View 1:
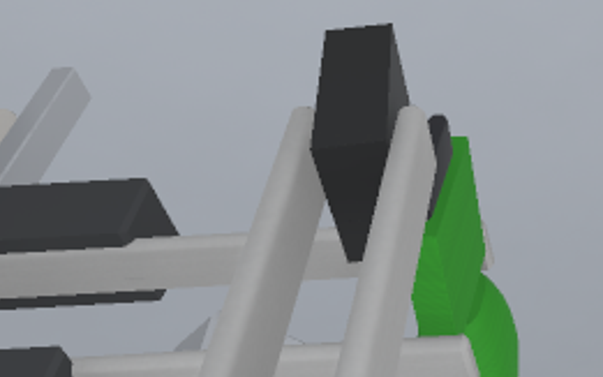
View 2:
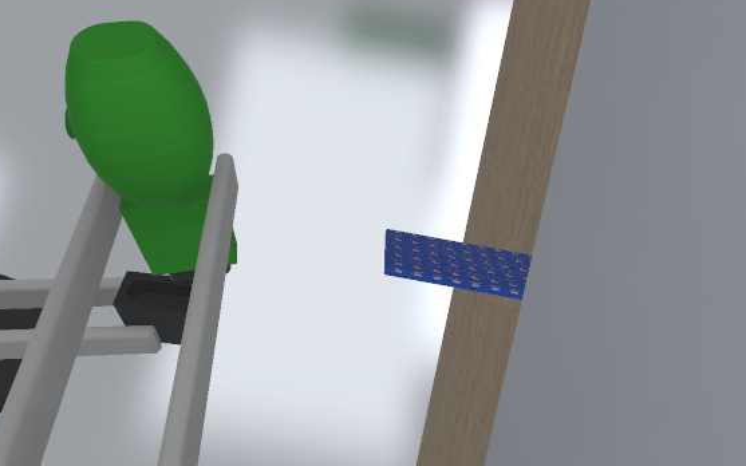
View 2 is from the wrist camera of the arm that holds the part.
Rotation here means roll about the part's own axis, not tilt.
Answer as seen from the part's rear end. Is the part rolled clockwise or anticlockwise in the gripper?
anticlockwise
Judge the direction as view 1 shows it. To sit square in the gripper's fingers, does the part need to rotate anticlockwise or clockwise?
anticlockwise
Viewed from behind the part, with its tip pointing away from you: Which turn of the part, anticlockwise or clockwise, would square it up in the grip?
clockwise
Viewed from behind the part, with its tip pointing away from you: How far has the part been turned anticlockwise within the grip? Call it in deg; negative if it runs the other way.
6
